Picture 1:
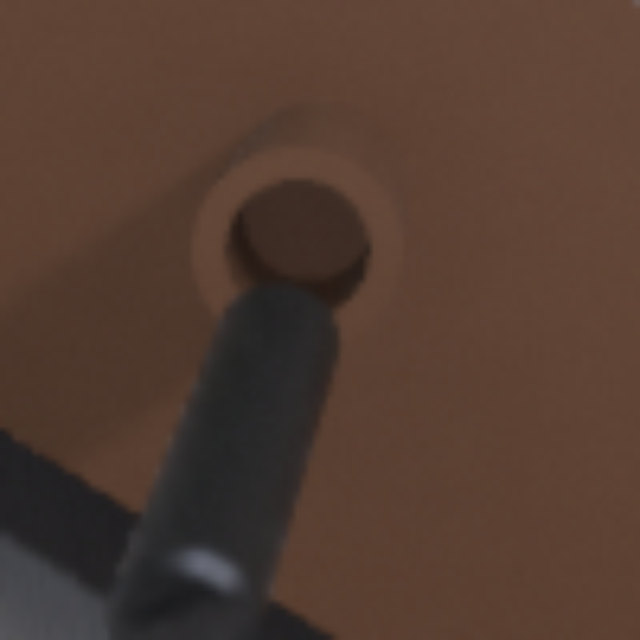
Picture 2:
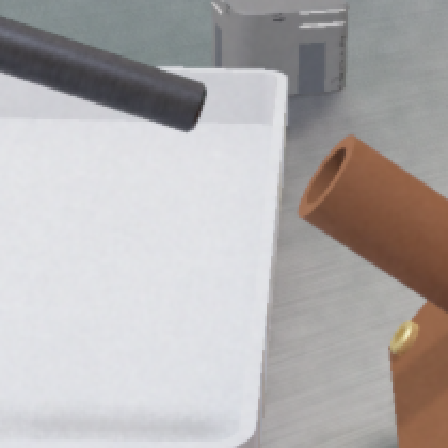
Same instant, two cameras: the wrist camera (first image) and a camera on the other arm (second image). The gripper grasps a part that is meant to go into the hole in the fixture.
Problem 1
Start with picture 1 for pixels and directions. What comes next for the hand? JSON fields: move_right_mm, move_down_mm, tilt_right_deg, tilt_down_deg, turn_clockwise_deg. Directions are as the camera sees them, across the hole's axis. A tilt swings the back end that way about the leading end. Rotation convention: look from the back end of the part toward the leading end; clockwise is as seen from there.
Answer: {"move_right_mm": 0.0, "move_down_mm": -2.2, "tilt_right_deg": 5, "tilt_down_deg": -14, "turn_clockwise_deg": 0}
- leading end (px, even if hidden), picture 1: [280, 335]
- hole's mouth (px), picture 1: [297, 250]
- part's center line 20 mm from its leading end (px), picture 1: [226, 490]
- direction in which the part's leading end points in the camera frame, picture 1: [0.01, -0.29, 0.96]
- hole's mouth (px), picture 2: [326, 175]
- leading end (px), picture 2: [200, 109]
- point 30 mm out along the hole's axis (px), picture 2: [156, 62]
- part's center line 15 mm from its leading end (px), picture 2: [99, 76]
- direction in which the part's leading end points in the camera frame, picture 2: [0.92, 0.33, 0.23]
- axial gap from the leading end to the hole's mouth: 0.0211 m
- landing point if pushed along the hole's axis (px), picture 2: [319, 188]
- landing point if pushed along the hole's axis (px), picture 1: [297, 282]

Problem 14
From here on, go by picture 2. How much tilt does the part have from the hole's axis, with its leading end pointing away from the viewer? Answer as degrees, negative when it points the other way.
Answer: -1
